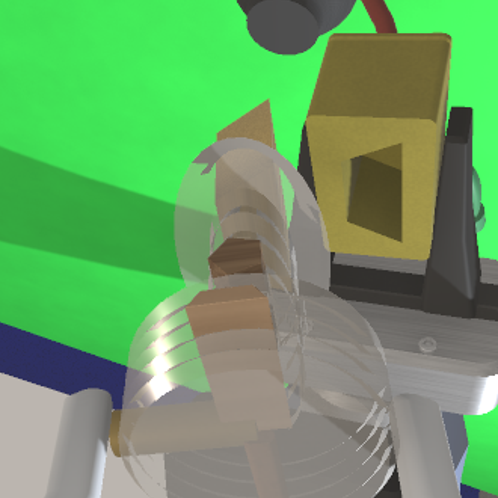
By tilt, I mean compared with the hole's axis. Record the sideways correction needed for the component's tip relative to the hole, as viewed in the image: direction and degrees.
Right, 13°
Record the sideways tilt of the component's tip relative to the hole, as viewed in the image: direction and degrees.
Left, 13°
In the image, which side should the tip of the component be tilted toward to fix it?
Right
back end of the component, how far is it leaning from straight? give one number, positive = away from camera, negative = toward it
-17°
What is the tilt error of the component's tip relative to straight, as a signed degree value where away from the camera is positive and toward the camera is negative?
+17°
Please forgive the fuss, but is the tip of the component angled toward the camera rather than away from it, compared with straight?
No
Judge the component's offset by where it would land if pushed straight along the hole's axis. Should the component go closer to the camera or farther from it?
Farther
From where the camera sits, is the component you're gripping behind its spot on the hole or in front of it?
In front
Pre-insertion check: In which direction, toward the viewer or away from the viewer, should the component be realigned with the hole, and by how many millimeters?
Away from the viewer, 6 mm
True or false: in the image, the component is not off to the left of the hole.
False
